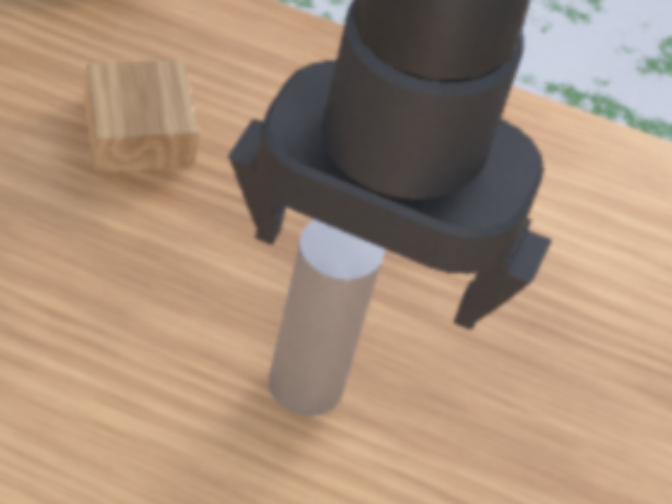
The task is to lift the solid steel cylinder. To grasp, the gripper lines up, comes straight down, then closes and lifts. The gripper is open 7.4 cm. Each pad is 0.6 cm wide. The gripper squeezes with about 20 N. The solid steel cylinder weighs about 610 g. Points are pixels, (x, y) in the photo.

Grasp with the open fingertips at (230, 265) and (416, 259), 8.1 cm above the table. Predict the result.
It's held firmly, and lifts cleanly.
